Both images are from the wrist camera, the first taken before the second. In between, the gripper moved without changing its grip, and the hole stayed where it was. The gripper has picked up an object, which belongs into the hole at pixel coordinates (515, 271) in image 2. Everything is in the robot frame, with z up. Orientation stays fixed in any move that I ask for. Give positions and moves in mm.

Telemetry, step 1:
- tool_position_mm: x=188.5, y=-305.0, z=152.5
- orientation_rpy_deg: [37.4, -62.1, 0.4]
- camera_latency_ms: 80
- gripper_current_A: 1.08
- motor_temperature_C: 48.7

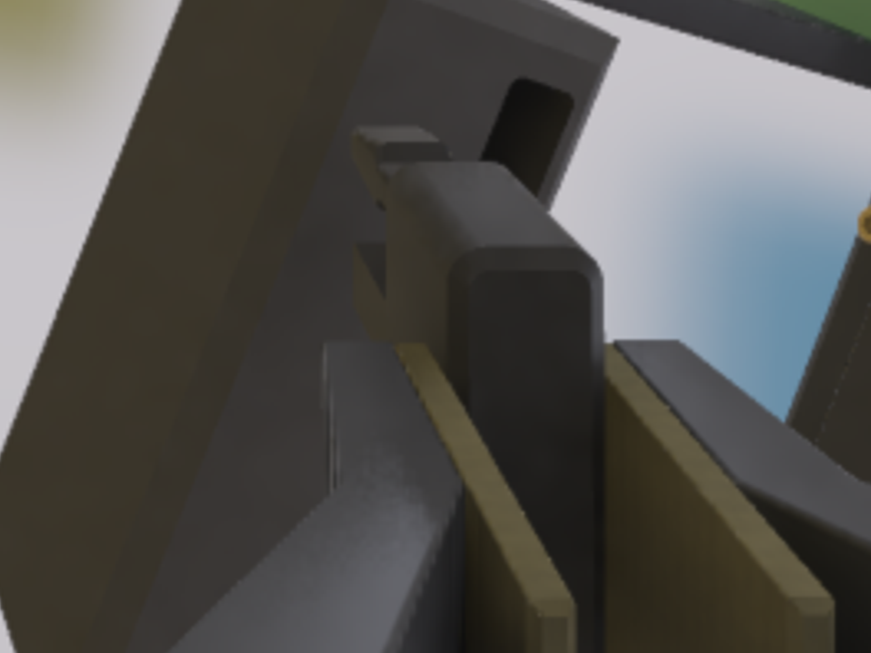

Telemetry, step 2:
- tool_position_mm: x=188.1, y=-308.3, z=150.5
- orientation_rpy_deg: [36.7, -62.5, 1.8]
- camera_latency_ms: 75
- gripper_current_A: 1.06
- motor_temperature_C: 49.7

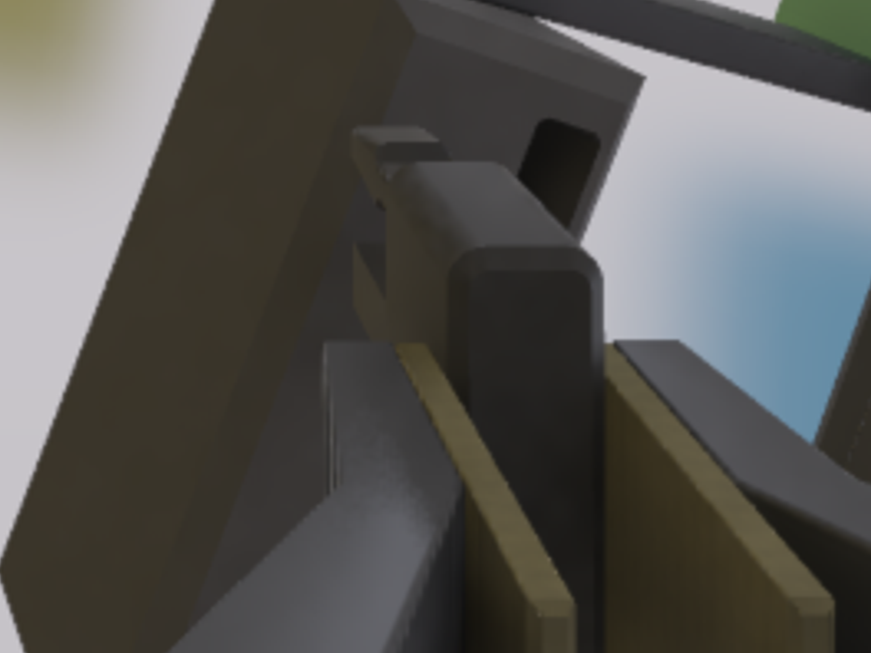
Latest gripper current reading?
1.06 A
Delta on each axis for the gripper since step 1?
x=-0.4, y=-3.3, z=-2.0
